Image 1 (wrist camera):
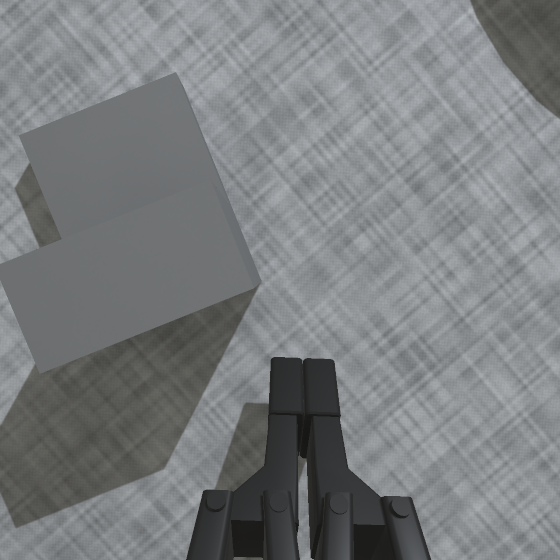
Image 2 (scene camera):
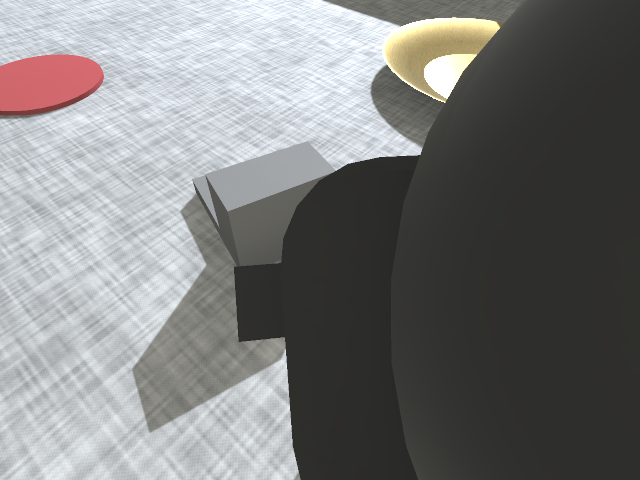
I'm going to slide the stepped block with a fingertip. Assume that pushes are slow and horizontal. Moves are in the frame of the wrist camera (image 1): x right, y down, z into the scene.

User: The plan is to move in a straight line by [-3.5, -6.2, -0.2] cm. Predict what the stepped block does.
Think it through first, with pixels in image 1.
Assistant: The push goes from [300, 381] to [200, 205].
In image 1, it goes mostly up.
The center of mass is at [147, 243]. Projected to the push's height, it's at [158, 245].
The push's line passes right of the center of mass.
Pushing up, right of the center of mass, turns it counterclockwise.
Answer: It slides, and turns counterclockwise by about 35° (seen from above).

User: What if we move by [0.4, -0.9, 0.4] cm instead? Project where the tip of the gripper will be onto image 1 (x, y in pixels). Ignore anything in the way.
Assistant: [310, 355]

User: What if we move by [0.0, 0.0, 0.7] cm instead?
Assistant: [299, 377]
